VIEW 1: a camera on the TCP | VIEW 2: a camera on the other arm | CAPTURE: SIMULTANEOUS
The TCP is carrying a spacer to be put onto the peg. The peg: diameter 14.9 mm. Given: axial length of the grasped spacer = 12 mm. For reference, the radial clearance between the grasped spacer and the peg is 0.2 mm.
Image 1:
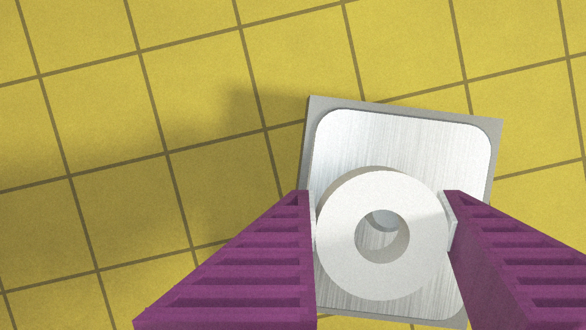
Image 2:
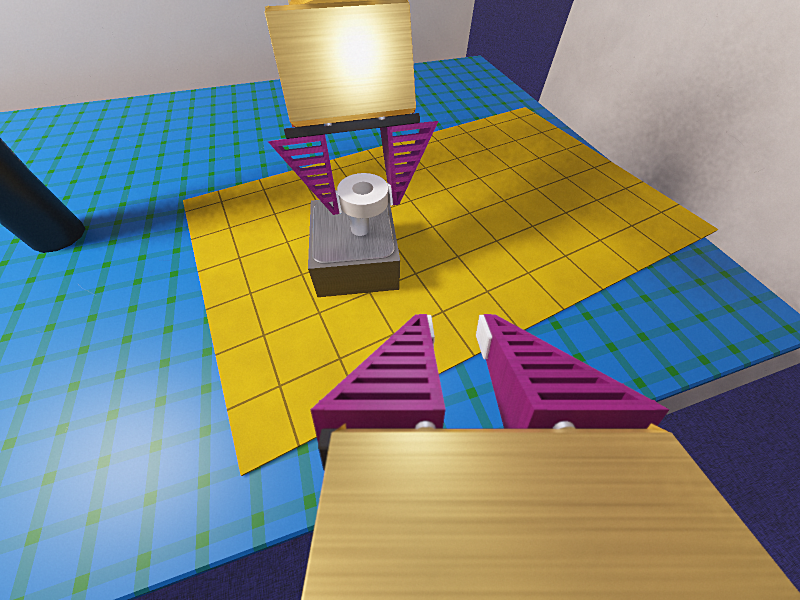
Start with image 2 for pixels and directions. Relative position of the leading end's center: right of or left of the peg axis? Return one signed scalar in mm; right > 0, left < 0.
4.8

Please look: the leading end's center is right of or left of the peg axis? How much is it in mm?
4.8 mm right

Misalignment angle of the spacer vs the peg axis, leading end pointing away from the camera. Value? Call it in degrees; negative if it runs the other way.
0

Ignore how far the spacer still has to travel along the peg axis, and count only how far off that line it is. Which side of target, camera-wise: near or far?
Far.
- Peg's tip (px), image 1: (389,210)
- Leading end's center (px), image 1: (373,225)
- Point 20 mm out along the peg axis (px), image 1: (406,227)
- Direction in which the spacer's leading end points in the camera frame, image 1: [0.00, -0.12, 0.99]
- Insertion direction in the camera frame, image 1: [0.00, -0.12, 0.99]
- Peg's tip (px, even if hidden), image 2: (358,209)
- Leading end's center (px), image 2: (363,202)
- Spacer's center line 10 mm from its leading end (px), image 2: (362,191)
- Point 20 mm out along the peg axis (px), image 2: (355,186)
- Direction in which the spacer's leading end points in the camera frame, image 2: [-0.01, 0.58, 0.82]
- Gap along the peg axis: 2.4 mm
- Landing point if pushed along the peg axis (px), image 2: (364,204)
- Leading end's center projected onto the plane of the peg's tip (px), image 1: (372,223)
